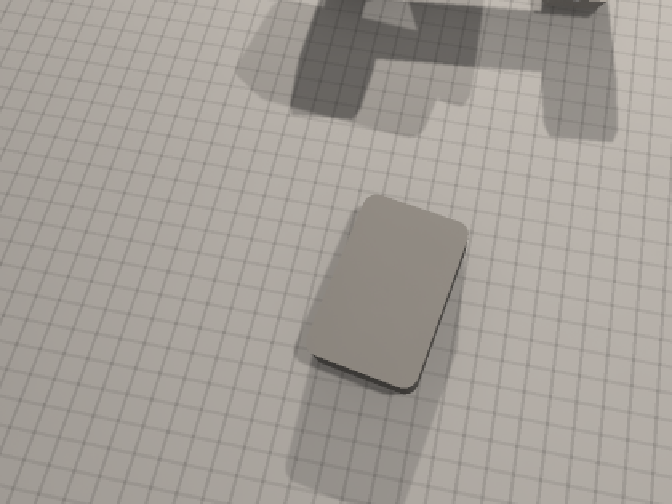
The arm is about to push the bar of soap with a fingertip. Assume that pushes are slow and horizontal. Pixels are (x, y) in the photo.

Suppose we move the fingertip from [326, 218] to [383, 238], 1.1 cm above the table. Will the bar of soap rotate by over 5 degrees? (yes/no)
yes
